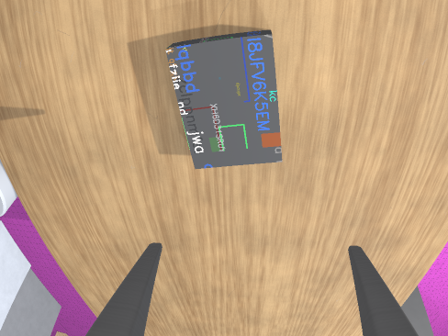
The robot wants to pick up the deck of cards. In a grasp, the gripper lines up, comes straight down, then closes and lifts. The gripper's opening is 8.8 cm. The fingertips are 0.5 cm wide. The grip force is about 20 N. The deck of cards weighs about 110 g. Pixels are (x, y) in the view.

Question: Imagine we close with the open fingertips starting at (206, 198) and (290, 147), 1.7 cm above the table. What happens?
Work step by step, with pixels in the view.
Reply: Way in: clear.
The fingers overlap it by 0.2 cm from their tips.
They meet a corner or a slope.
That's too steep for friction to hold.
Answer: It slips out as the fingers close.
